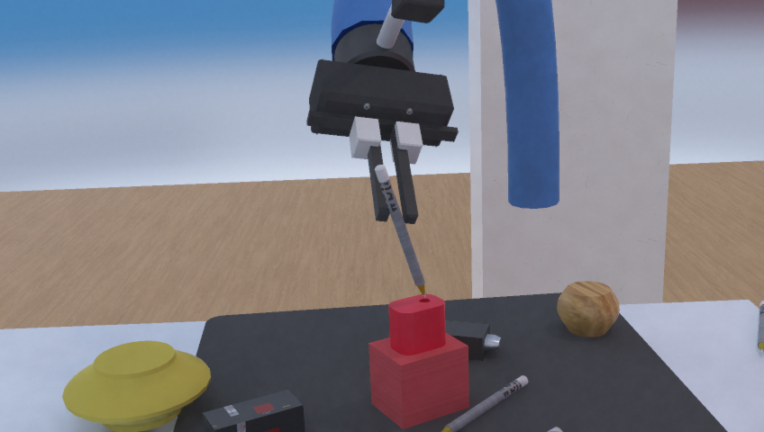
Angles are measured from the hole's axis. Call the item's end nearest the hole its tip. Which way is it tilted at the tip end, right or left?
right
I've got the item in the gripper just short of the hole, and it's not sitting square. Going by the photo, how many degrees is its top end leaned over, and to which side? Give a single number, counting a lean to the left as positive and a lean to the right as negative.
15°
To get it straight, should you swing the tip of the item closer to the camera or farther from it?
closer
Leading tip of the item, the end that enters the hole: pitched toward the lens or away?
Away
